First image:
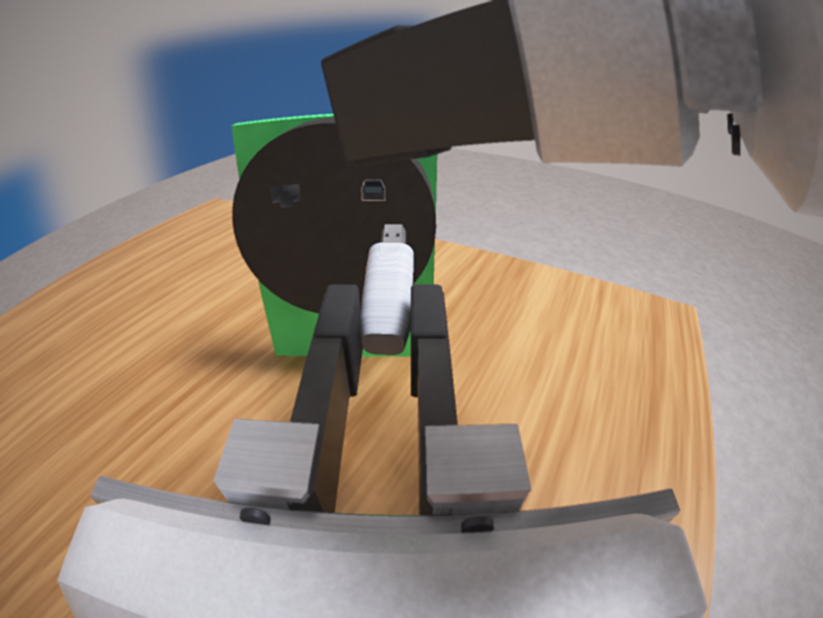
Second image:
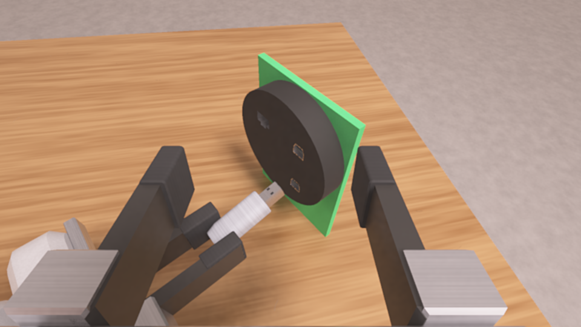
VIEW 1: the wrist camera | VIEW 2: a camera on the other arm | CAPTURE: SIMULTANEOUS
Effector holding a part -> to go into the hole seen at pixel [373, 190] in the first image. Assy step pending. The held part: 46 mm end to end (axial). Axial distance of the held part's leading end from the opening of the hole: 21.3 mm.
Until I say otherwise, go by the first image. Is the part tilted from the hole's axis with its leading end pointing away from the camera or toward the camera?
Toward
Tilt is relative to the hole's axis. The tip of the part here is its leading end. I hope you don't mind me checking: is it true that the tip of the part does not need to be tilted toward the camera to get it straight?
Yes
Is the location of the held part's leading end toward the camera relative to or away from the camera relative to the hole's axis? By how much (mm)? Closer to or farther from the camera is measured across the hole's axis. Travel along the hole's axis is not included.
Away, 6.5 mm
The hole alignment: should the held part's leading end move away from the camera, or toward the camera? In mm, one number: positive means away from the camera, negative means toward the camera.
-6.5
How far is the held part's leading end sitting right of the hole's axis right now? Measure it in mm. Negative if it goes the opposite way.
10.0
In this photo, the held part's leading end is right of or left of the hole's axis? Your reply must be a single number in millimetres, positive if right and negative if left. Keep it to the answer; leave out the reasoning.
10.0
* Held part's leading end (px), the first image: (393, 232)
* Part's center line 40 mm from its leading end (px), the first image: (384, 327)
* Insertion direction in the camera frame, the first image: [0.00, -0.56, 0.83]
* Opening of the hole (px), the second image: (298, 151)
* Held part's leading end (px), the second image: (279, 187)
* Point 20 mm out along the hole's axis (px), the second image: (271, 167)
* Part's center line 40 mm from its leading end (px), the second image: (222, 234)
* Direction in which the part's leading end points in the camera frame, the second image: [0.76, -0.62, 0.19]
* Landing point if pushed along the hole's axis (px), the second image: (306, 169)
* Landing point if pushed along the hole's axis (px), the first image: (396, 210)
